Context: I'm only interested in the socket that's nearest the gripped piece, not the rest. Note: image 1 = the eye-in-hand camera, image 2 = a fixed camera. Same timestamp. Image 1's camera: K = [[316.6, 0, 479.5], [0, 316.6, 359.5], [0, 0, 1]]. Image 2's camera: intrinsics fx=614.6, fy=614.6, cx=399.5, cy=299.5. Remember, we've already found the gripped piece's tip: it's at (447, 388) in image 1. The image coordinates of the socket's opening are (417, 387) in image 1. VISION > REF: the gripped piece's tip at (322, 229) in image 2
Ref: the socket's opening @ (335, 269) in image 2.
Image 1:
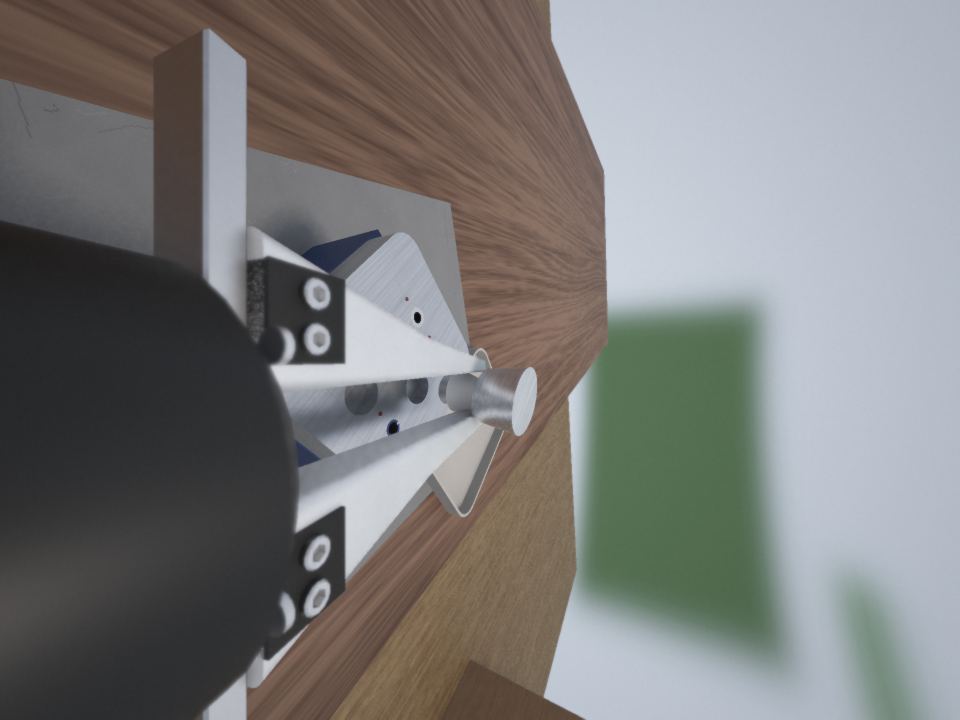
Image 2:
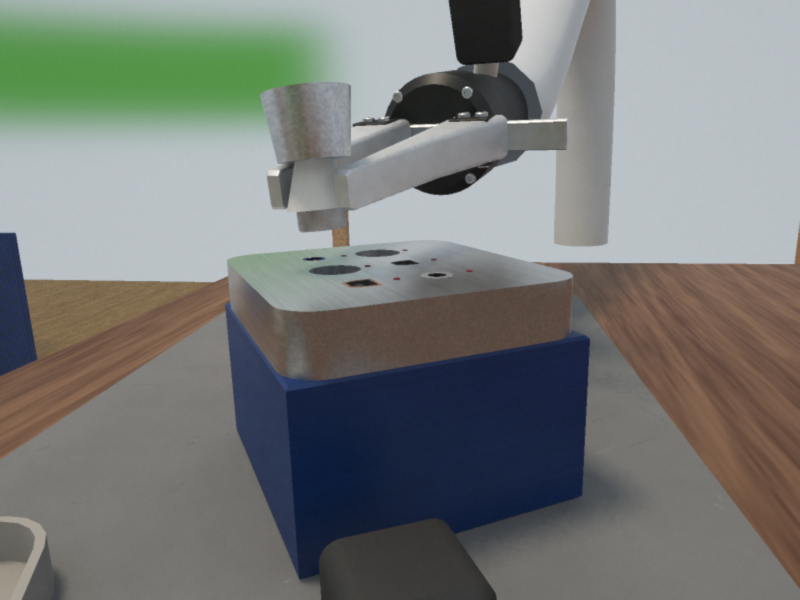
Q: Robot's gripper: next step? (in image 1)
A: Tilt the gripped piece's rear end 5 deg up in the image, pivoting on its tip. Shift the gripped piece 0.6 cm toward the camera. Then push it straight in.
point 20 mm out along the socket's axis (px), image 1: (450, 388)
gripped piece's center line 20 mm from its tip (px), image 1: (481, 394)
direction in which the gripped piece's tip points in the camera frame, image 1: [-0.88, -0.08, 0.47]
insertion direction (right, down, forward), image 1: [-0.88, 0.00, 0.47]
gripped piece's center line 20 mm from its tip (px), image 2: (314, 165)
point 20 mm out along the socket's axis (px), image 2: (332, 209)
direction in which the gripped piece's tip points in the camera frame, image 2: [0.10, 0.97, 0.20]
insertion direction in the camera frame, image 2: [0.02, 0.97, 0.23]
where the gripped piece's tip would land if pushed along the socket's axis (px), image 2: (325, 272)
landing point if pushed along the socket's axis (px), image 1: (424, 387)
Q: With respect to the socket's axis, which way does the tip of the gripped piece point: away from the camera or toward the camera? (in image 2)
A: toward
